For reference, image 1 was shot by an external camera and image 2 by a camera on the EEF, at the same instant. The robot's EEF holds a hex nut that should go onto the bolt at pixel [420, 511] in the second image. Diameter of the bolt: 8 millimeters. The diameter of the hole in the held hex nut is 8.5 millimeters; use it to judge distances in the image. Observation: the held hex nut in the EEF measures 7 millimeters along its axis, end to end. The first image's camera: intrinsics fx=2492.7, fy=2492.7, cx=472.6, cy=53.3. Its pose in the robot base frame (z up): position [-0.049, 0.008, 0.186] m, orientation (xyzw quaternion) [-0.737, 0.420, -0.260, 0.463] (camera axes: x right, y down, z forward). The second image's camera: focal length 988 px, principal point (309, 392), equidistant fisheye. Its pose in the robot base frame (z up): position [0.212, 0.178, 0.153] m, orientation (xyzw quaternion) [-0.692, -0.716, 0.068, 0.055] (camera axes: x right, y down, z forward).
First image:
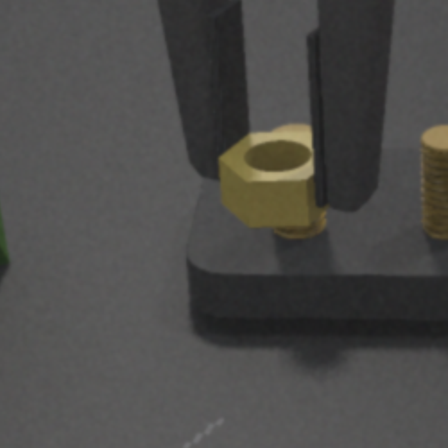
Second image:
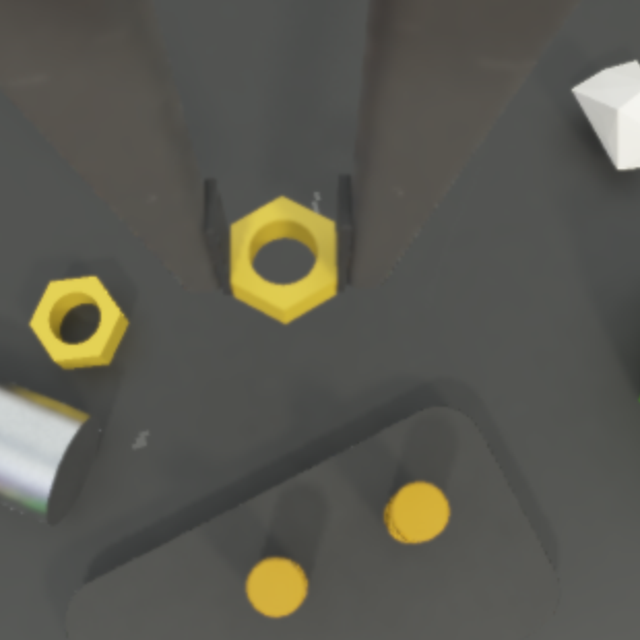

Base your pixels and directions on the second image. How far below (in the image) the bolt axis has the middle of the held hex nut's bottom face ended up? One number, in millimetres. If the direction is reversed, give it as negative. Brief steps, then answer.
Leading end at (284, 268), bolt at (420, 511)
Gap along the axis ≈ 9.1 mm
Pushed straight on, it lands at (287, 288)
Its miss has a component of 224.5 px up in the image
Scale that way ≈ 7.33 px/mm
Offset = 224.5 / 7.33 = 30.6 mm
Answer: -30.6
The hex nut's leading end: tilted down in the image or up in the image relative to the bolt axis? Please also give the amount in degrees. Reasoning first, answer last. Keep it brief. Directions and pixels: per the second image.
Leading end at (284, 268)
10 mm back along its center line: (282, 243)
If it were straight, that would be at (281, 244)
The difference has a component of 0.4 px up in the image
At about 7.92 px/mm, that's 0.4 / 7.92 = 0.1 mm
Its rear end leans asin(0.1 / 10) = 1° that way, so its leading end points down in the image
Answer: 1 degree down
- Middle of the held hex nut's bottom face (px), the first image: (280, 203)
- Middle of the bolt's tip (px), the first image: (294, 136)
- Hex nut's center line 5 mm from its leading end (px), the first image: (278, 168)
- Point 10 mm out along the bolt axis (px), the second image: (428, 506)
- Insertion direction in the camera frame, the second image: [0.01, 0.17, 0.98]
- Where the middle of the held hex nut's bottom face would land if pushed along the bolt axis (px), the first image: (283, 265)
